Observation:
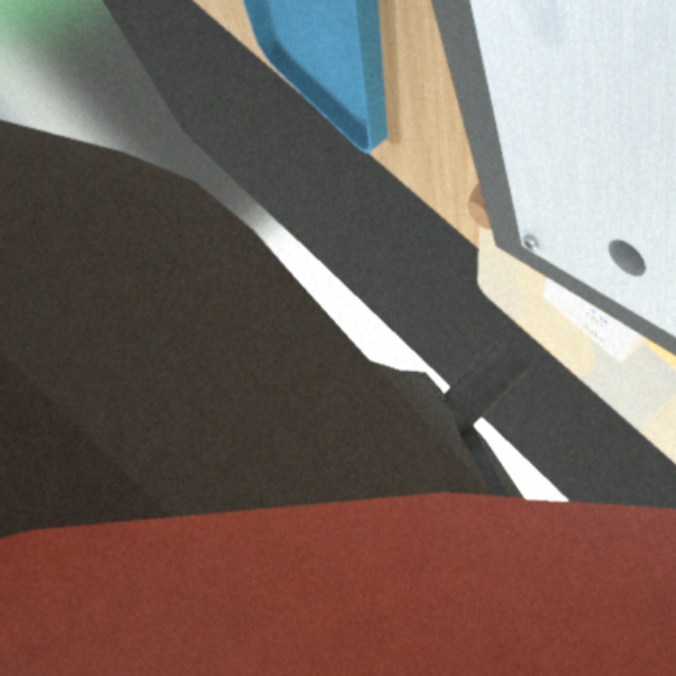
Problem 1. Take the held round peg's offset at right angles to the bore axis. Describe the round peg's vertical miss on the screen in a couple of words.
Too far up

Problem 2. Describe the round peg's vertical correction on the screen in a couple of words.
Move it down
